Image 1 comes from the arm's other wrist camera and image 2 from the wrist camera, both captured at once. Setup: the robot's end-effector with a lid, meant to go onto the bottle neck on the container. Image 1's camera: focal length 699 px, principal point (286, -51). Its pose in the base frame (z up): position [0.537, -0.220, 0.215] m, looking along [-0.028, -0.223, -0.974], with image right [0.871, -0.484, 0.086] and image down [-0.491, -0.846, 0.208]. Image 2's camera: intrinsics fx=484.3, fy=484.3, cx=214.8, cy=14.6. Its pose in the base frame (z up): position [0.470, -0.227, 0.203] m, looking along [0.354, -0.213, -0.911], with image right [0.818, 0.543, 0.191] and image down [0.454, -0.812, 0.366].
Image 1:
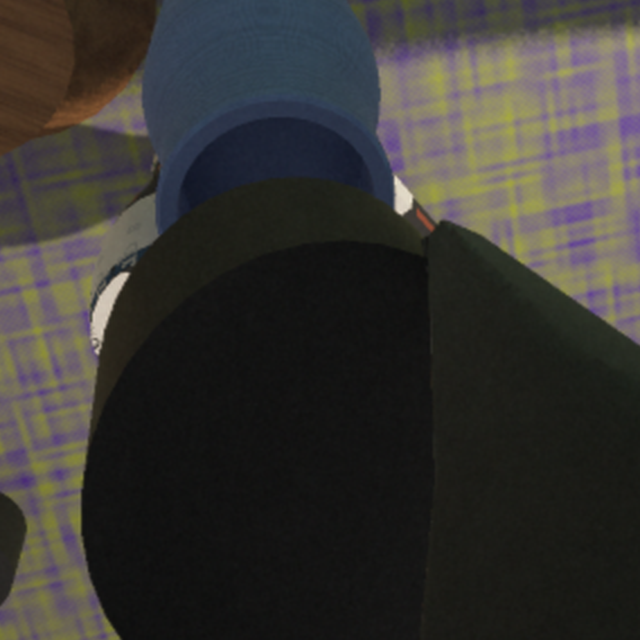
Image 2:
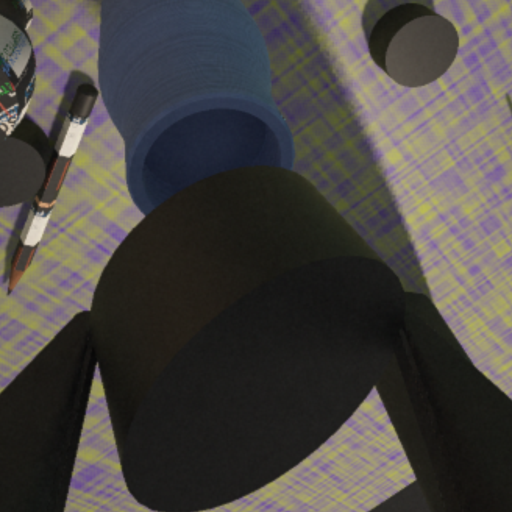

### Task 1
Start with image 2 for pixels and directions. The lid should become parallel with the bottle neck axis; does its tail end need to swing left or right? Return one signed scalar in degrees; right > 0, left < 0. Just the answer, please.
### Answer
-13
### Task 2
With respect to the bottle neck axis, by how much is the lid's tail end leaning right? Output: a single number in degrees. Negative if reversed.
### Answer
13
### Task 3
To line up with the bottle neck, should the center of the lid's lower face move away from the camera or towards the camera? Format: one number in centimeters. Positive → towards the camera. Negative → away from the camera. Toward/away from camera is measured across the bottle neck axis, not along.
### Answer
0.0
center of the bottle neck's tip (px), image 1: (277, 209)
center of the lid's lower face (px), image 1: (285, 358)
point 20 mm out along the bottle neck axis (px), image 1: (291, 315)
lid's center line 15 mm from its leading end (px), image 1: (319, 459)
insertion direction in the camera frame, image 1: [-0.09, -0.21, 0.97]
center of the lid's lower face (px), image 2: (220, 275)
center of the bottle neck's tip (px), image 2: (213, 169)
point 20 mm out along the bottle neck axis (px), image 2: (238, 255)
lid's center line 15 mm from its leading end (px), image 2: (272, 372)
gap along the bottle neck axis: 2.2 cm
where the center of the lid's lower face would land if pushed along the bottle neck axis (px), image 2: (196, 174)
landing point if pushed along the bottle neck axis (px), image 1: (271, 231)
